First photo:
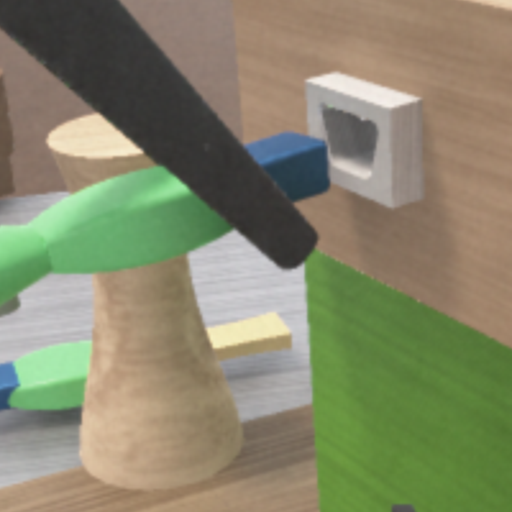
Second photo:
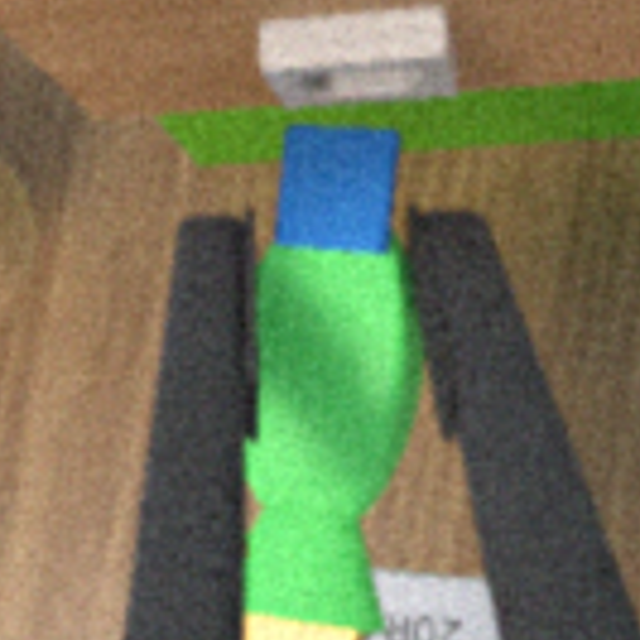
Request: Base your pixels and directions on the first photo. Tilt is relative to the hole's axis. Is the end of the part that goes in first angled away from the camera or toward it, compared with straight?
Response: toward
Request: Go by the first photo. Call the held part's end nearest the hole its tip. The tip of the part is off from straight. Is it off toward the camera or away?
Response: toward
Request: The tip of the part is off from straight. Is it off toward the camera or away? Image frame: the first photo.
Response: toward
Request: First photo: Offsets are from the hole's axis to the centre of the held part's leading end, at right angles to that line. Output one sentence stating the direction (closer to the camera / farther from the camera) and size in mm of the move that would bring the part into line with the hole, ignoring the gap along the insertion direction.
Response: Move it 1.9 mm closer to the camera.
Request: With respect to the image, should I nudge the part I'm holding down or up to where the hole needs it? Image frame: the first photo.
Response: up
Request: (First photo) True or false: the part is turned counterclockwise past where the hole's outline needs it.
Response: True
